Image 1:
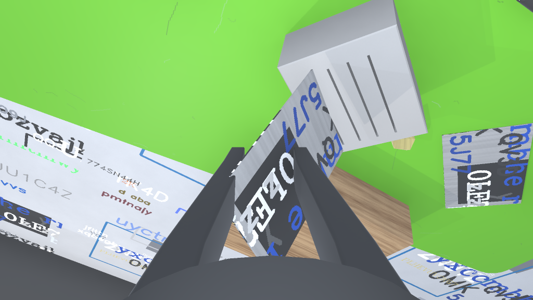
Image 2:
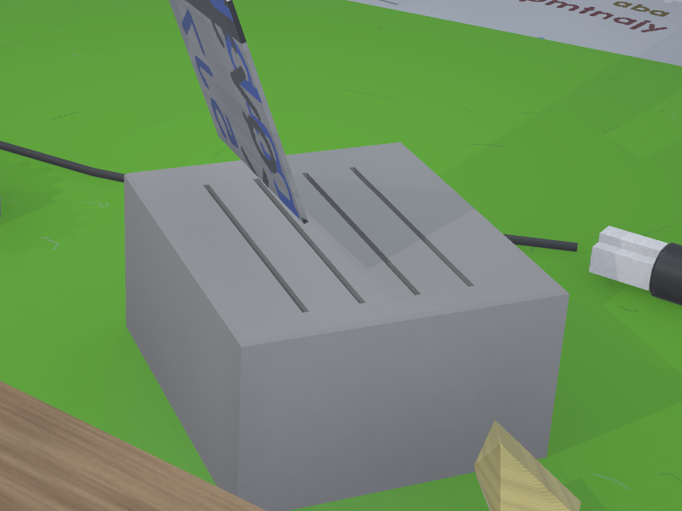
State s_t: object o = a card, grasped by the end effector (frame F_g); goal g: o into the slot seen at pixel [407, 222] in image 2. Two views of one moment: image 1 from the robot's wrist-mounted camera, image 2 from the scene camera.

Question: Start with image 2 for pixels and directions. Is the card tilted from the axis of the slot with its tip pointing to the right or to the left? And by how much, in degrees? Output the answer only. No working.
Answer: right, 20 degrees

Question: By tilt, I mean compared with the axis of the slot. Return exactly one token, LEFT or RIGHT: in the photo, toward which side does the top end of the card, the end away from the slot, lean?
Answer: LEFT

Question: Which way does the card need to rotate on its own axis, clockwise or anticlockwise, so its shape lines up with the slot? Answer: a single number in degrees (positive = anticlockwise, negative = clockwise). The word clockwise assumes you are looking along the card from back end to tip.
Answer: 2

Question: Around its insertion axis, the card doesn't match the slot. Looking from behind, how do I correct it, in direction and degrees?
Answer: Counter-clockwise by 2°

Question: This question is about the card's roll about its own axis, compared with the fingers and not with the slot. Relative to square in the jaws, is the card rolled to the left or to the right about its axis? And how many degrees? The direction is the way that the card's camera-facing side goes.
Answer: right, 27 degrees

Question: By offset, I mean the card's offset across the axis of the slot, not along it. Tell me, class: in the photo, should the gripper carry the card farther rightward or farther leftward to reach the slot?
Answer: It should carry it farther rightward.

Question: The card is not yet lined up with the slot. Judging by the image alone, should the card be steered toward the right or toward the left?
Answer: Toward the right

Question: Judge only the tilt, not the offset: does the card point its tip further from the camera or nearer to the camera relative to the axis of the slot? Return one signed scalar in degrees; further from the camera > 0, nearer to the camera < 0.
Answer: 1

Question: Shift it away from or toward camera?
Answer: Away

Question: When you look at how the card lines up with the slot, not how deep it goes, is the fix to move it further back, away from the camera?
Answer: Yes
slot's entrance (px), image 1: [383, 97]
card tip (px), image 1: [328, 112]
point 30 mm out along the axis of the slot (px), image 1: [386, 135]
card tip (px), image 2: [259, 176]
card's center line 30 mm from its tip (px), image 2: [207, 29]
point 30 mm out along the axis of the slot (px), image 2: [419, 74]
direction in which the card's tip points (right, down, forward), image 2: [0.29, 0.85, 0.45]
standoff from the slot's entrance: 0.99 cm
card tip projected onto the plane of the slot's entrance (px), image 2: [258, 224]
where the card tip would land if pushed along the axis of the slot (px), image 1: [329, 101]
